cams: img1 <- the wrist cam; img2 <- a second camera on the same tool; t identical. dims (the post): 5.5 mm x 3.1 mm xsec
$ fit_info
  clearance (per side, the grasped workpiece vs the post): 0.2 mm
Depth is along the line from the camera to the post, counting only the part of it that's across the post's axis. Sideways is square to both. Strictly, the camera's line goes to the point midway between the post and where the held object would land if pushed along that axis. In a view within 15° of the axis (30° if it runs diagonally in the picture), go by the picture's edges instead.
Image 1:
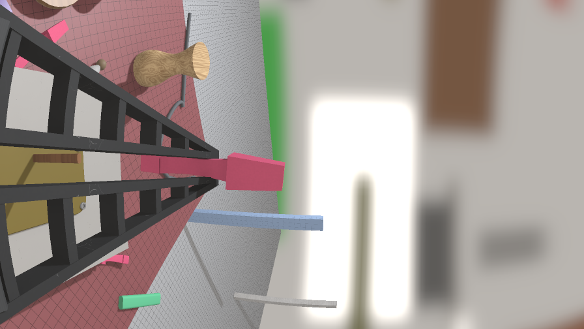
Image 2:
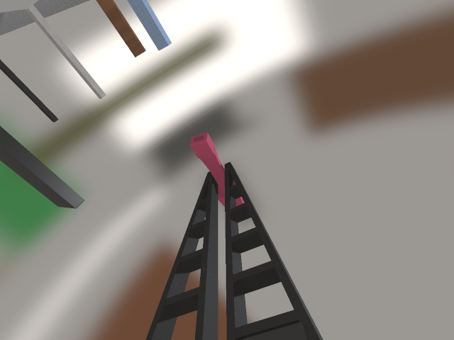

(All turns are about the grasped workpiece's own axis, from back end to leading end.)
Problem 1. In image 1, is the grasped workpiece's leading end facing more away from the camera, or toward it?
away

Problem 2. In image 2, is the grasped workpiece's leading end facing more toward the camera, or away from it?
toward

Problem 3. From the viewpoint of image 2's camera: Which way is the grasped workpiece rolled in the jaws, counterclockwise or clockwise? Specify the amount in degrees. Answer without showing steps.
10° clockwise
